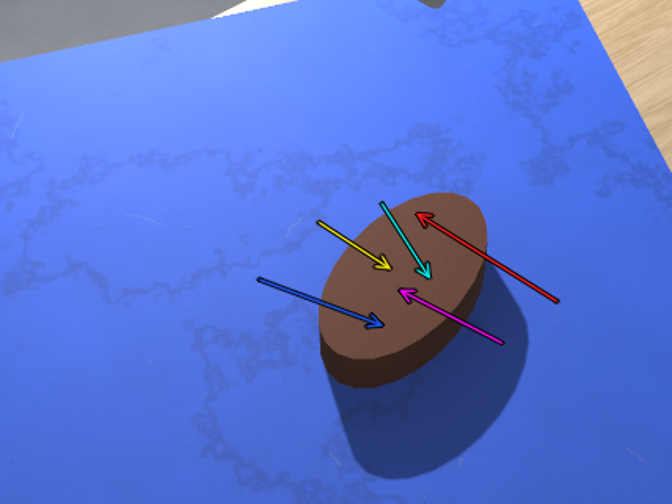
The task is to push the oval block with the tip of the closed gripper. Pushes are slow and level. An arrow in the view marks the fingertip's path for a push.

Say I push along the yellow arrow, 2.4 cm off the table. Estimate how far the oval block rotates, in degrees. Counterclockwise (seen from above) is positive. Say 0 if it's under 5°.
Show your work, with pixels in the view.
The push goes from (319, 222) to (389, 268).
In the view, it goes mostly right.
The center of mass is at (404, 287). Projected to the push's height, it's at (404, 276).
The push's line passes through the center of mass.
Pushing right, through the center of mass, slides it with almost no turn.
Answer: 0
